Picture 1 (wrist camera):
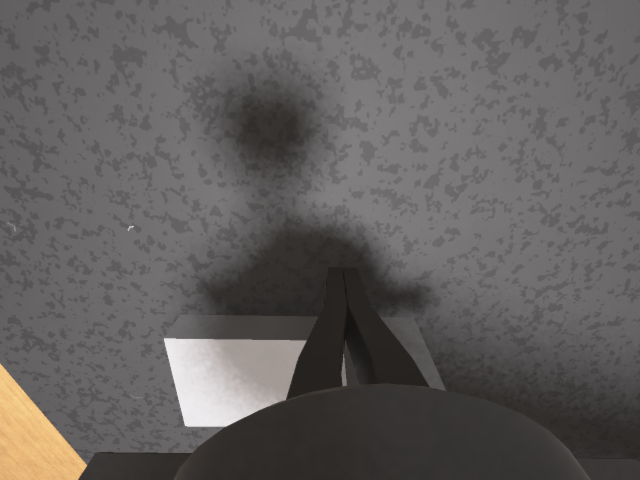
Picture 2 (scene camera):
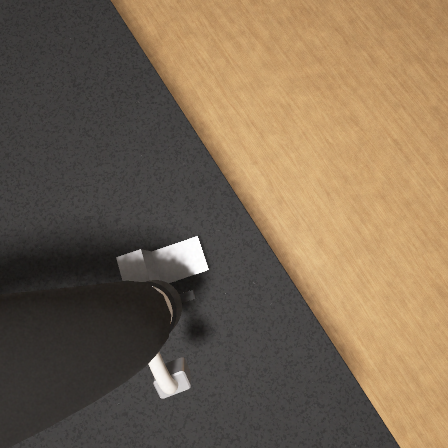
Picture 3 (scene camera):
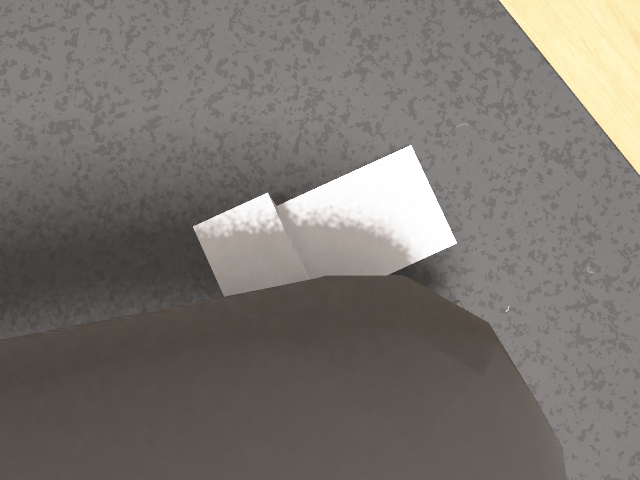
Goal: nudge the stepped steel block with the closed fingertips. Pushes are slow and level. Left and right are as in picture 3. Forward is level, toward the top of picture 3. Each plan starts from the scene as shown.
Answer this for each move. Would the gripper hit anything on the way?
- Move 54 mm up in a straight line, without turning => No.
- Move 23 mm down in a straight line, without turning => Yes.
